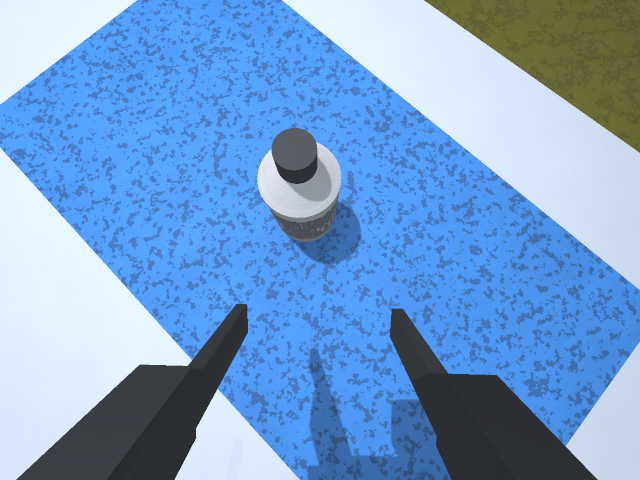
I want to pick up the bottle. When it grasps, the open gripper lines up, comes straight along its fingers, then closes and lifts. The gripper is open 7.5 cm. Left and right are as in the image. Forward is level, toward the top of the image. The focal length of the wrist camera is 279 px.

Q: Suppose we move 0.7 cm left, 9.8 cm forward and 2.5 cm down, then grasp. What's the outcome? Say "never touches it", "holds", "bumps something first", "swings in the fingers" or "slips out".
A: holds

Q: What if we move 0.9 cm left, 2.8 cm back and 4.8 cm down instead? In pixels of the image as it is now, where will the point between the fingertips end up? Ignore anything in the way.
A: [306, 356]

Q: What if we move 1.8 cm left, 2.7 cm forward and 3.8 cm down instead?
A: [292, 274]

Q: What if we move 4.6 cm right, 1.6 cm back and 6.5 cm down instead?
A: [381, 334]

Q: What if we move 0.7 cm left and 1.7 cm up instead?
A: [303, 324]
